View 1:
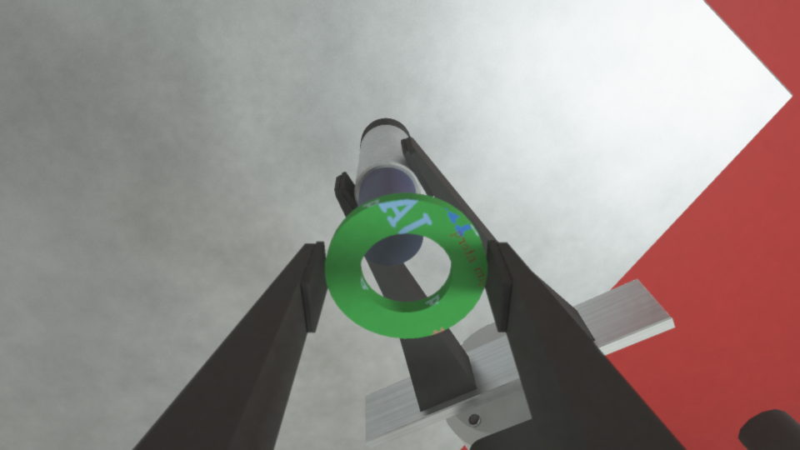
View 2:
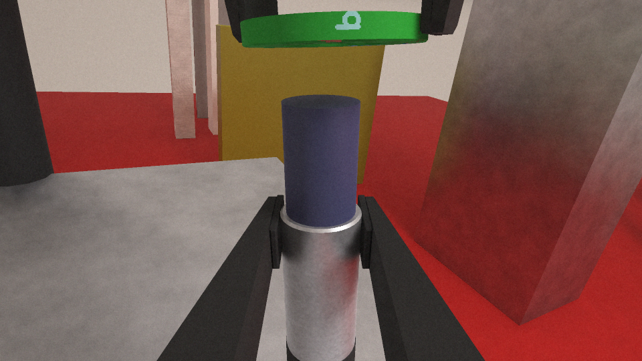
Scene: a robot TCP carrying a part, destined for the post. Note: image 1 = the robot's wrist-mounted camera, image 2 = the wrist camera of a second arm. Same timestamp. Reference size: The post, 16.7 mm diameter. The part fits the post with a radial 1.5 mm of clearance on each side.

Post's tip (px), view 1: (389, 236)
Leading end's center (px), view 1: (405, 265)
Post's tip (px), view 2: (320, 100)
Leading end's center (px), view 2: (334, 45)
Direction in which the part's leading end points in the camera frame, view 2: [0.03, 0.94, 0.35]
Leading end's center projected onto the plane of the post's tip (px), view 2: (333, 103)
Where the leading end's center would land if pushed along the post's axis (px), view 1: (403, 240)
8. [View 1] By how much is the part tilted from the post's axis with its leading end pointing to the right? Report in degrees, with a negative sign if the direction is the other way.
3
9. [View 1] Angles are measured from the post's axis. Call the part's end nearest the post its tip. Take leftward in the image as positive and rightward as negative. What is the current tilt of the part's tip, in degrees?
-3°
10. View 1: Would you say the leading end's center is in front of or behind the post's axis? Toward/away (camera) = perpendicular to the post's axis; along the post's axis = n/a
Behind
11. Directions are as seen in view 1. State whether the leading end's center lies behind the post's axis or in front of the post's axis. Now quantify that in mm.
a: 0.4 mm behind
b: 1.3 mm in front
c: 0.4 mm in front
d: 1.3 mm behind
d
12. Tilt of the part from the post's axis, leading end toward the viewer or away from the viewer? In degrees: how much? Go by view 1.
2° away
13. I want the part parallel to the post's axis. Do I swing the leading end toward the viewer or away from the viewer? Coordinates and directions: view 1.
Toward
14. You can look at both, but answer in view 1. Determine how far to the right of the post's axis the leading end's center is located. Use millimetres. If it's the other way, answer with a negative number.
3.5
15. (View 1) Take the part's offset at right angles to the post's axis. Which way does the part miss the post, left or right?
right
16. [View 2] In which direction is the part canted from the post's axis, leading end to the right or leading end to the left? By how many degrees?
1° right
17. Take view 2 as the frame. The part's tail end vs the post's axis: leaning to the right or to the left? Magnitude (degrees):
1° left
